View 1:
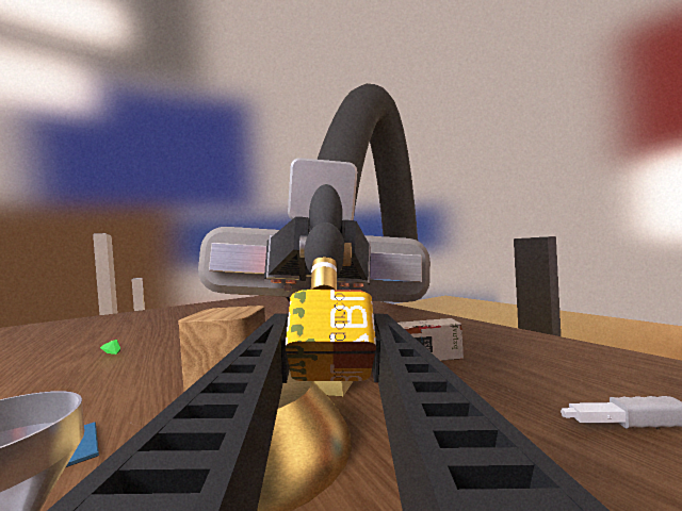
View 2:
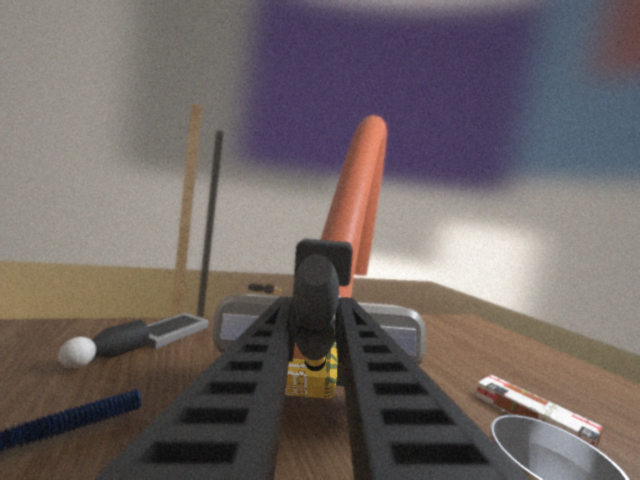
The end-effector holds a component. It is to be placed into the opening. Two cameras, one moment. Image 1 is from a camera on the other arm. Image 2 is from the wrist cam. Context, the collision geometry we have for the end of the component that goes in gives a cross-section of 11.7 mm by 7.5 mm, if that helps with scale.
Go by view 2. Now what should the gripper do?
It's lined up and straight, so slide it straight in.

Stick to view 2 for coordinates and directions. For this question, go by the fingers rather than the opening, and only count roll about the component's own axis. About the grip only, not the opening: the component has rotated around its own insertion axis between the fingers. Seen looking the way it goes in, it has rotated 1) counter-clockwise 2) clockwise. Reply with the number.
2
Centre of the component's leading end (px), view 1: [323, 296]
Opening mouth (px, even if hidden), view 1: [323, 309]
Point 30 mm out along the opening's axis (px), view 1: [324, 235]
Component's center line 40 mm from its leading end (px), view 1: [325, 208]
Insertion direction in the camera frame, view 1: [0.01, 0.73, -0.68]
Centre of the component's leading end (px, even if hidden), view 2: [315, 349]
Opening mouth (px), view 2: [315, 354]
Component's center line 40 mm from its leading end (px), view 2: [316, 288]
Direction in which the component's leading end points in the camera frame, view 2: [-0.02, 0.66, 0.75]
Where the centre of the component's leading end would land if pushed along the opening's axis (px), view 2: [315, 354]
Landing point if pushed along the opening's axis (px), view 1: [323, 309]

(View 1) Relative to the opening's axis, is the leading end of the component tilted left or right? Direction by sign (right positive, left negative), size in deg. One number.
0
